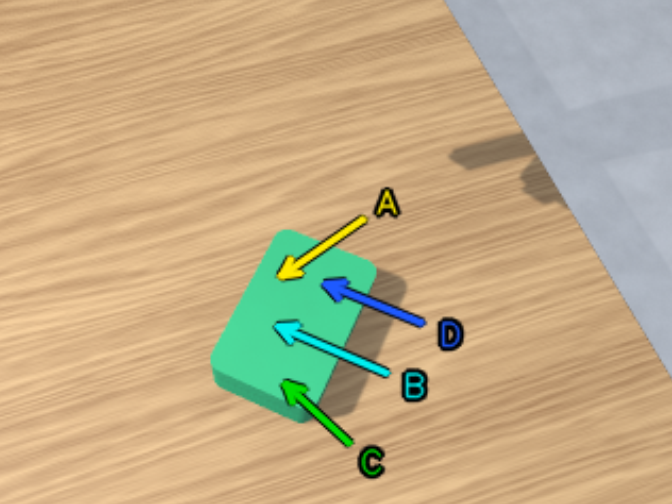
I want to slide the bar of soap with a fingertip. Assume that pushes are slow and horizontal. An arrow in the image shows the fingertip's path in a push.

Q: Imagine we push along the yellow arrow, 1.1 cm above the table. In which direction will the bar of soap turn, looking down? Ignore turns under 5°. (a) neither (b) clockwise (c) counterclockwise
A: c
